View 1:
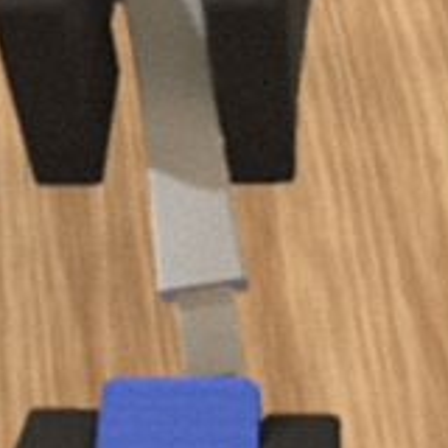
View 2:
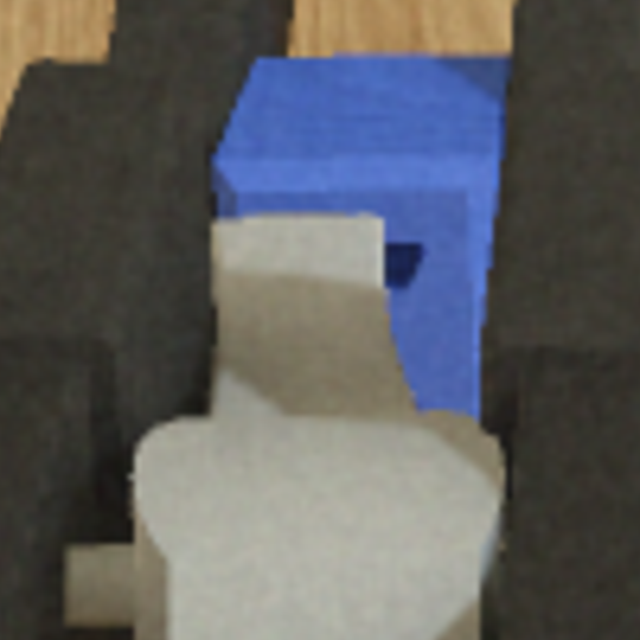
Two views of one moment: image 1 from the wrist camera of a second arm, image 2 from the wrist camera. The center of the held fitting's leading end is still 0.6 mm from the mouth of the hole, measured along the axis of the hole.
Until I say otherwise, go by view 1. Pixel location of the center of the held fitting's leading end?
(216, 377)
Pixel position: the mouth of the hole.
(180, 393)
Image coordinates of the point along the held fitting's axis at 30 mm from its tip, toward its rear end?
(177, 88)
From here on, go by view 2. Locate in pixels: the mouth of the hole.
(366, 267)
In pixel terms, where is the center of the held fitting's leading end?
(293, 229)
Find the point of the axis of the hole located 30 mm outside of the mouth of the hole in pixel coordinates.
(286, 569)
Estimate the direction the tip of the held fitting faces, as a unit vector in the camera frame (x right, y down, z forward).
[-0.12, -0.04, 0.99]
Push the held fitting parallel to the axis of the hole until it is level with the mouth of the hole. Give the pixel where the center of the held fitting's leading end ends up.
(295, 223)
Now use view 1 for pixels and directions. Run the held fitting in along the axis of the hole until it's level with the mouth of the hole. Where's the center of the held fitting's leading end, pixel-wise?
(215, 384)
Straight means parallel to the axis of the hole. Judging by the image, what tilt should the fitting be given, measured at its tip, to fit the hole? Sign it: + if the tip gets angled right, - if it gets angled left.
-10°
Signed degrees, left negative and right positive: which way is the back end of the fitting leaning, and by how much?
-10°
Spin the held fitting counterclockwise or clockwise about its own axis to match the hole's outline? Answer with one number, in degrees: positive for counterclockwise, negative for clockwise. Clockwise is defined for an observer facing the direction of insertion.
2
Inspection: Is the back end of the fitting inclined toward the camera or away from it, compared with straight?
The back end is inclined 10° toward the camera.
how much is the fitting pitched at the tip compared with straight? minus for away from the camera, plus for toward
-10°
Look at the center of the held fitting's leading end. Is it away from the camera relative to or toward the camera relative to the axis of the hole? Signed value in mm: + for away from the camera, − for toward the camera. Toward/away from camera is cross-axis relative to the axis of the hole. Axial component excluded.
-2.8
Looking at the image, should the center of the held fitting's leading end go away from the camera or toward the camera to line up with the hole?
away
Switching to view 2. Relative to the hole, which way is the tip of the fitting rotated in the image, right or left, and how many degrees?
Left, 6 degrees
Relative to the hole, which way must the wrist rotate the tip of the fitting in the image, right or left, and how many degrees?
Right, 6 degrees
